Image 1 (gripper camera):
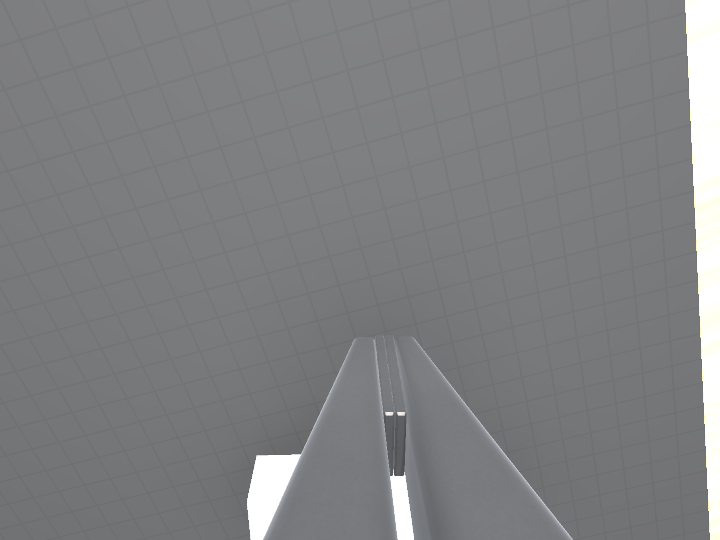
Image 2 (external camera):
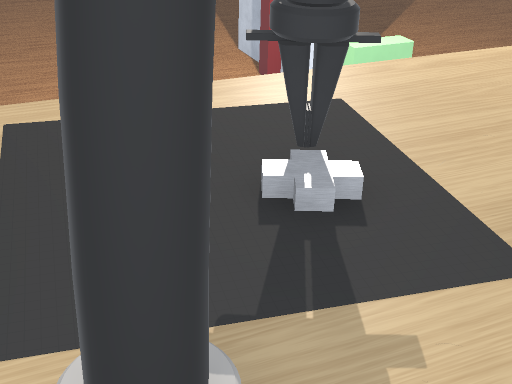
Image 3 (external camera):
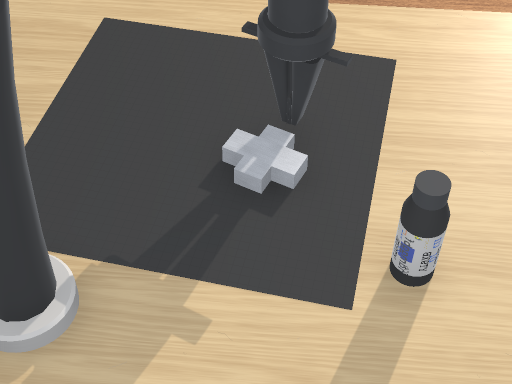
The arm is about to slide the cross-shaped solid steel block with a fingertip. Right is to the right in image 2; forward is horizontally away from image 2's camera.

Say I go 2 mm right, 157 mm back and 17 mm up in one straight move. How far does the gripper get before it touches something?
About 15 mm
